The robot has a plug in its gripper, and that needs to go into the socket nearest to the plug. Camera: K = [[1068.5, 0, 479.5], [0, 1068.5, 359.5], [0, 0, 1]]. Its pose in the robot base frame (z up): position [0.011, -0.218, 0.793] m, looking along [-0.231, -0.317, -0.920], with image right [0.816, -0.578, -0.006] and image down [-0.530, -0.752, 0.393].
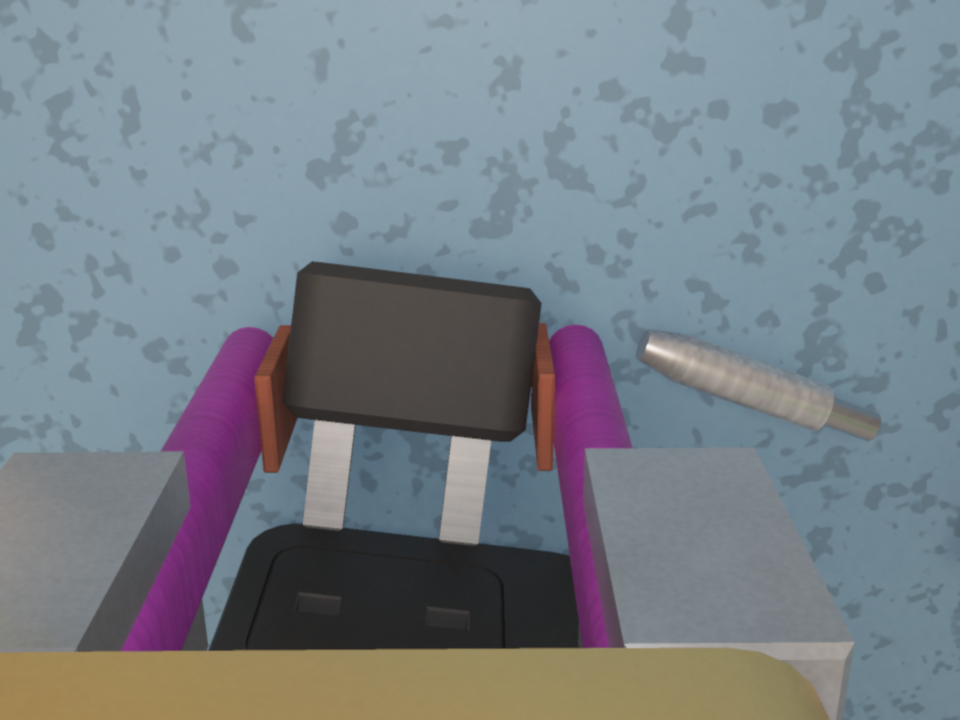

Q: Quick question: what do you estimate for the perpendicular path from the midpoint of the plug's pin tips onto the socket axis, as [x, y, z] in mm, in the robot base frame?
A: [0.1, -0.1, -0.1]

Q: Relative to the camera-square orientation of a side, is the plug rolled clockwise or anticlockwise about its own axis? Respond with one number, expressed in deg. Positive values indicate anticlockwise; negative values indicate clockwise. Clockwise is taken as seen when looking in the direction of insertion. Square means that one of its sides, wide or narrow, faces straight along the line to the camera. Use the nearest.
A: -1

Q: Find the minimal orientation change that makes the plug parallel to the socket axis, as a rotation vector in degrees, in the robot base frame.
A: [15, -14, 0]

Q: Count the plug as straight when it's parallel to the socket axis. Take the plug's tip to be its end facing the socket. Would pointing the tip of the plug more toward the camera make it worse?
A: Yes

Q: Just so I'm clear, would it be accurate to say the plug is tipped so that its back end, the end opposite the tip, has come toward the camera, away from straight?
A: No

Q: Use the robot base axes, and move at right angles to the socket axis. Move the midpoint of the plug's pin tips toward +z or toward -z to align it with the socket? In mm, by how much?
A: -z, 0.1 mm

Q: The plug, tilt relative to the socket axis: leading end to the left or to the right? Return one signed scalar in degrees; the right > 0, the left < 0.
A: 0

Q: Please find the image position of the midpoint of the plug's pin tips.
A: [390, 534]

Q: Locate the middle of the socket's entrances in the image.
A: [382, 610]

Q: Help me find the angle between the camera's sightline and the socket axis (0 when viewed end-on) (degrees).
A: 53°

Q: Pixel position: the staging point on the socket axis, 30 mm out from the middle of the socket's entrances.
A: [401, 454]

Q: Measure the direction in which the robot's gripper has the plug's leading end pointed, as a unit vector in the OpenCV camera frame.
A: [-0.12, 0.99, 0.05]

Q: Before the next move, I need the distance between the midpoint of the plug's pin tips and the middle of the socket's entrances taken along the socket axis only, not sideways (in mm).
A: 15.3 mm

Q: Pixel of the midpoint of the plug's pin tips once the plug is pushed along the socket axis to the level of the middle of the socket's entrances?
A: [382, 611]
